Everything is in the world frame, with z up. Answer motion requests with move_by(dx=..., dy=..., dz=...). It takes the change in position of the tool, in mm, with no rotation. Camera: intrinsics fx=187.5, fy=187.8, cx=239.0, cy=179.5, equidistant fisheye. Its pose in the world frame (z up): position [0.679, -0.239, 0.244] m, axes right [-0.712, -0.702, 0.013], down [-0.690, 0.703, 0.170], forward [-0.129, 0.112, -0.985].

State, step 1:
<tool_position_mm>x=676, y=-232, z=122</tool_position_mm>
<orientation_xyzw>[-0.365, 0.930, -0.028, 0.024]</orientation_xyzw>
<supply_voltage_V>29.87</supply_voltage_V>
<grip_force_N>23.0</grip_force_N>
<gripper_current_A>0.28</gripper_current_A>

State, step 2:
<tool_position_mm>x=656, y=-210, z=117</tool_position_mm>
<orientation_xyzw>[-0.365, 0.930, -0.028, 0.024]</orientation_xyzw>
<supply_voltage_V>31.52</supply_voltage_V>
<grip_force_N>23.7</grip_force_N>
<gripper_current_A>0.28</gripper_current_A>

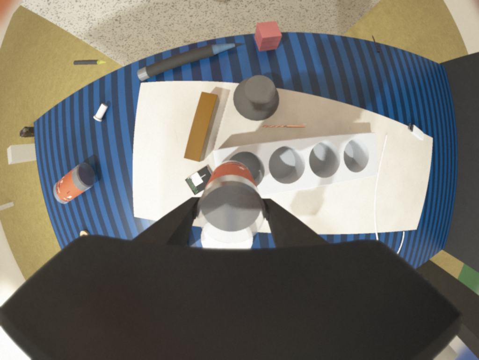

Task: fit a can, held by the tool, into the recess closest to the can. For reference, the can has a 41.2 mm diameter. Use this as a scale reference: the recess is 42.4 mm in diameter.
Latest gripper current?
0.28 A
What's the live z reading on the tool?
117 mm
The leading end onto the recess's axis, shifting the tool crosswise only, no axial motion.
move_by(dx=-5, dy=-16, dz=0)
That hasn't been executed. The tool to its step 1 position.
move_by(dx=20, dy=-22, dz=5)
